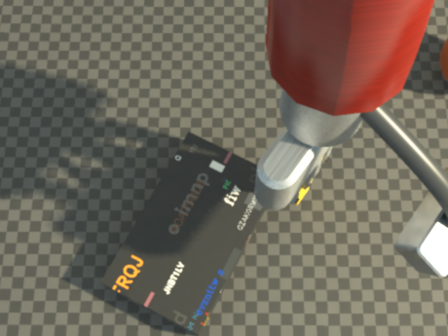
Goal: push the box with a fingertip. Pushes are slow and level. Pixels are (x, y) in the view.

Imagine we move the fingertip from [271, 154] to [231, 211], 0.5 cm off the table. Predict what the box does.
It slides, and turns clockwise by about 10° (seen from above).
